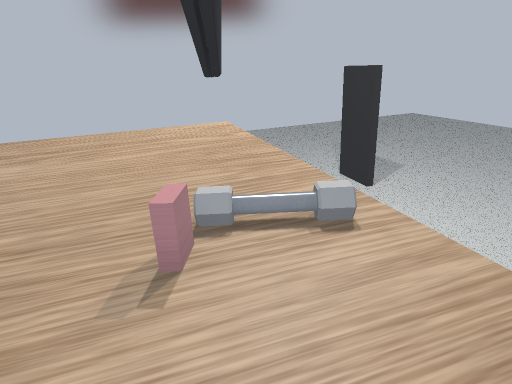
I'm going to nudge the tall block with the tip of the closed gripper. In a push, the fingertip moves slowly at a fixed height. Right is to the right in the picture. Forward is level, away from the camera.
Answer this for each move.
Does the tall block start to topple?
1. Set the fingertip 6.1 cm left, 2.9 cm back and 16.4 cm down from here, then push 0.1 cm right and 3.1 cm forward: No.
